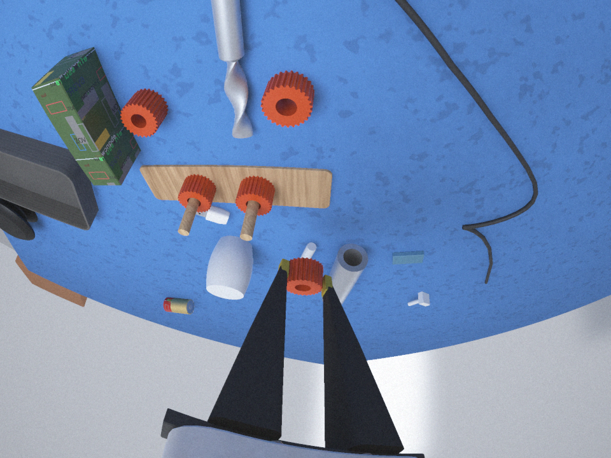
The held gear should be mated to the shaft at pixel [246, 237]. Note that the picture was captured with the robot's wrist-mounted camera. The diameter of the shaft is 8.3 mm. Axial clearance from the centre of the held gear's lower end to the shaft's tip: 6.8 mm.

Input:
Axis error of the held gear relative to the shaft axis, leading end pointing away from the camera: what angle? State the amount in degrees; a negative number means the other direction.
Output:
2.3
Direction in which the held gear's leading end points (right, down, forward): [0.06, -0.82, 0.57]
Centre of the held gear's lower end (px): (304, 266)

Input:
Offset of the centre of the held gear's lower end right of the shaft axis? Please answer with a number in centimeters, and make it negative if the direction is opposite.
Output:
4.18

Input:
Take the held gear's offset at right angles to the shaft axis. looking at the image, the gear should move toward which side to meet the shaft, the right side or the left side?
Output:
the left side
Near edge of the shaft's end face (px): (245, 234)

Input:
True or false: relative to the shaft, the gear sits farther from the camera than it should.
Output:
True

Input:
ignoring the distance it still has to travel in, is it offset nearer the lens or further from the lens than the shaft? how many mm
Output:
further from the lens, 15.8 mm
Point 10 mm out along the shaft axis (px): (243, 250)
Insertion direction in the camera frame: [0.09, -0.84, 0.54]
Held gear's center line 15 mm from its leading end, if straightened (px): (302, 286)
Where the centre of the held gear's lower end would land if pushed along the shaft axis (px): (305, 258)
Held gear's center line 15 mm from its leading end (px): (303, 286)
